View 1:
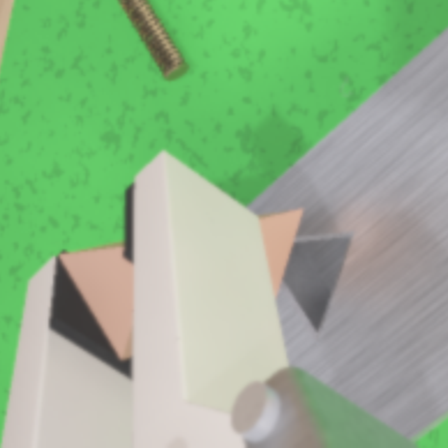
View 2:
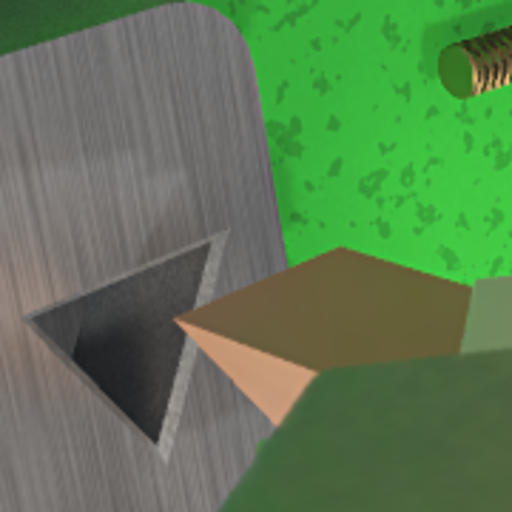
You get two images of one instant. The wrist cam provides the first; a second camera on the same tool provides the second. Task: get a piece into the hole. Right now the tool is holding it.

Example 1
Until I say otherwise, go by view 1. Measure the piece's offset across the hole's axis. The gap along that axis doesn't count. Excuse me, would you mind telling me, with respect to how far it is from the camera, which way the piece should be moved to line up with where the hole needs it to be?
Nearer the camera

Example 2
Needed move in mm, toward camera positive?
2.3 mm

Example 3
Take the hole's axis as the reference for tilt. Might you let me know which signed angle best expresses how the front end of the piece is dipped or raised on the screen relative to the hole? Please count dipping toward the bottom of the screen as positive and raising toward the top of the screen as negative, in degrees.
-3°

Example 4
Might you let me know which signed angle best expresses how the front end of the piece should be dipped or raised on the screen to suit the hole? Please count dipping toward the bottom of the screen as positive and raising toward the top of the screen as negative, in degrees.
+3°

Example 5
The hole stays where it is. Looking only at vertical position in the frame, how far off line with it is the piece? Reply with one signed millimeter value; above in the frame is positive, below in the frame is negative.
+5.7 mm

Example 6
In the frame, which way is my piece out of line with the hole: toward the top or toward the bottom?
top

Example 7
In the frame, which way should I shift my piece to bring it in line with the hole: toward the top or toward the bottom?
bottom

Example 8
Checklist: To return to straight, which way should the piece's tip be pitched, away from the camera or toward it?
The tip should be pitched 2° toward the camera.

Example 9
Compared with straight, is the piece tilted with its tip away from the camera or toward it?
It's tilted with its tip away from the camera.

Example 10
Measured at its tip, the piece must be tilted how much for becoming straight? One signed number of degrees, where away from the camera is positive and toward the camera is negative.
-2°
